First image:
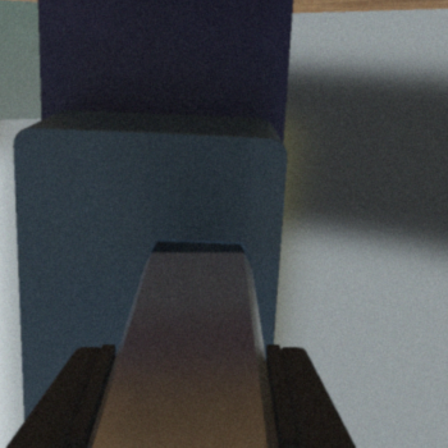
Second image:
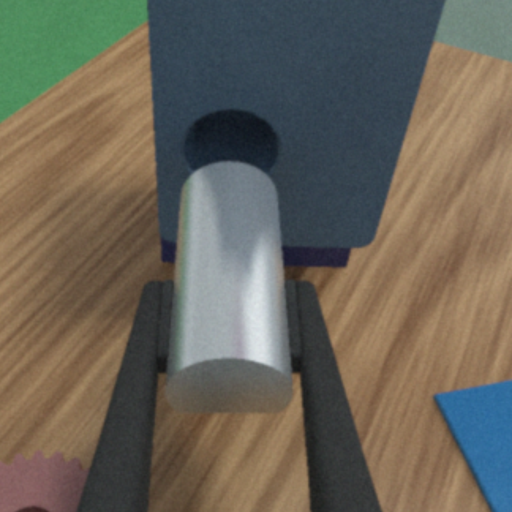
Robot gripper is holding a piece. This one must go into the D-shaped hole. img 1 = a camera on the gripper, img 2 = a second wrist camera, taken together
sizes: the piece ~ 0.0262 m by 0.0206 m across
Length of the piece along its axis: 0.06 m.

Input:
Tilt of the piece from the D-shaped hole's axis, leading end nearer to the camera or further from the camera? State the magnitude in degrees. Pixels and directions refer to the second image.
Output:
0°

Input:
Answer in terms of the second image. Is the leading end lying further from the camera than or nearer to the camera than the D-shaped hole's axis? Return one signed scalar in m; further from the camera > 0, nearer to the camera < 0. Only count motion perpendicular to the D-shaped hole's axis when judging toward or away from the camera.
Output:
0.0047

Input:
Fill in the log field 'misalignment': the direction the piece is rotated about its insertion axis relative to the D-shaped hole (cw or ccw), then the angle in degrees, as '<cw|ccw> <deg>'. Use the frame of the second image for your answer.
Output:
ccw 2

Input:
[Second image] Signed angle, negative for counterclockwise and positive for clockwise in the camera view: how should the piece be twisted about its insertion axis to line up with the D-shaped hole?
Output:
2°
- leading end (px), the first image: (197, 282)
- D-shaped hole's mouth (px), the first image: (198, 271)
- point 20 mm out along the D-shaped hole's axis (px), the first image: (194, 311)
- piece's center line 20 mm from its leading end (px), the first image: (194, 330)
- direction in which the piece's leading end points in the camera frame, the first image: [0.00, -0.20, 0.98]
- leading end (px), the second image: (229, 200)
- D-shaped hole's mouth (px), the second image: (231, 152)
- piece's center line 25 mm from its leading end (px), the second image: (229, 267)
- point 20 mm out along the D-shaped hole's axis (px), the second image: (231, 198)
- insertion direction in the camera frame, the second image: [0.00, -0.72, 0.69]
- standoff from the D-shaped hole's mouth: 0.0151 m
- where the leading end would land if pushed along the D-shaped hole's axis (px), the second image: (229, 165)
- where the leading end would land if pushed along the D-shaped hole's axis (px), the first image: (200, 255)
